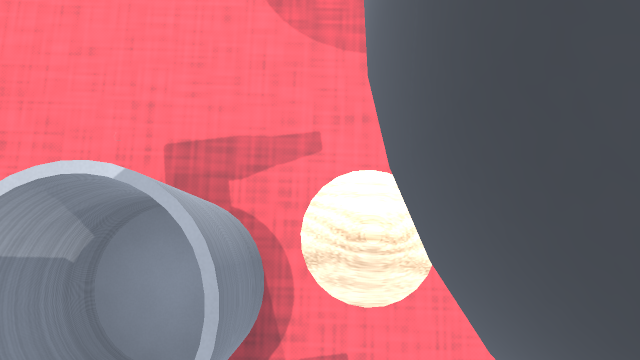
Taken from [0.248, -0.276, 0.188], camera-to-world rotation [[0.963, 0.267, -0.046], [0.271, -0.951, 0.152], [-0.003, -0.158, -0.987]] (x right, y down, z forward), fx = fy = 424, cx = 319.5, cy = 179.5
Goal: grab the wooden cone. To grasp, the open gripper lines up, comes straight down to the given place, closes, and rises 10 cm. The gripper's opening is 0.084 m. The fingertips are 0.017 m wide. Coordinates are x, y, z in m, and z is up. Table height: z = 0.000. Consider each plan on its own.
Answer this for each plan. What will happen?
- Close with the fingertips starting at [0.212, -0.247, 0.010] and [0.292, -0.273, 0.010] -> It slips out of the fingers as they lift.
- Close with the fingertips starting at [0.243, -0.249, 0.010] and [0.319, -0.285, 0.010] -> It slips out of the fingers as they lift.
